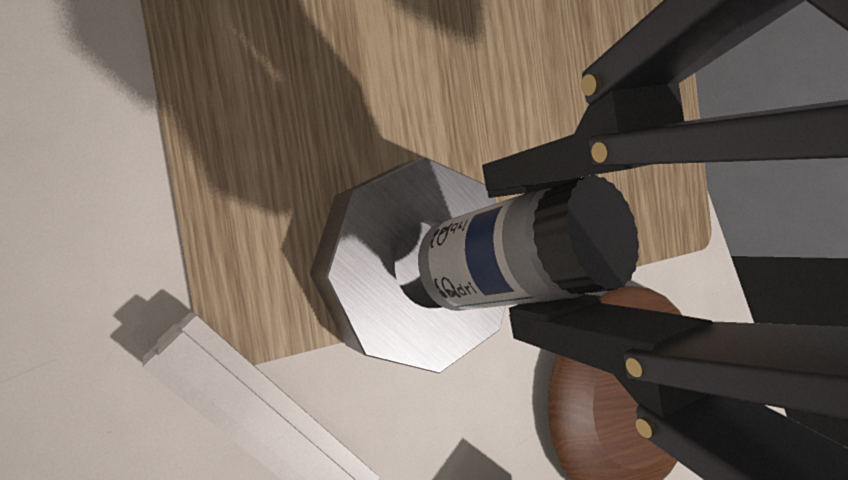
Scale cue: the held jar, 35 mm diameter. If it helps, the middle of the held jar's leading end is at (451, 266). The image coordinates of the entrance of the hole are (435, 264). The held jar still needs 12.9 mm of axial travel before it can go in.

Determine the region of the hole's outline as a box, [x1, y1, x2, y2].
[394, 219, 472, 308]
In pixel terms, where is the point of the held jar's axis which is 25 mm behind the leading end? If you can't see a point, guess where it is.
(496, 256)
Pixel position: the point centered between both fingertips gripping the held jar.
(524, 246)
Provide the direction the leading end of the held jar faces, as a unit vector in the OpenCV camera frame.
[-0.59, 0.18, 0.79]
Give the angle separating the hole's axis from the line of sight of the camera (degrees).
28.9
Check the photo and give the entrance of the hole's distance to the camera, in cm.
21.2 cm
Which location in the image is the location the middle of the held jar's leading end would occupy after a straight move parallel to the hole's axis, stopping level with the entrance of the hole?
(435, 264)
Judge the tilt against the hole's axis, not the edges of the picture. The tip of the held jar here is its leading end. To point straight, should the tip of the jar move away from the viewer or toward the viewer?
away
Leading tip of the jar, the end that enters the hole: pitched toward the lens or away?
Toward the lens
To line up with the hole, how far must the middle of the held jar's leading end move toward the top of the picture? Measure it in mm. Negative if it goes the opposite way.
0
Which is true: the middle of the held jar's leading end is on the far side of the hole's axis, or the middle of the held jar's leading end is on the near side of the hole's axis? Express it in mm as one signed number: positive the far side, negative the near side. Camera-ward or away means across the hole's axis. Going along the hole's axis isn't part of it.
0
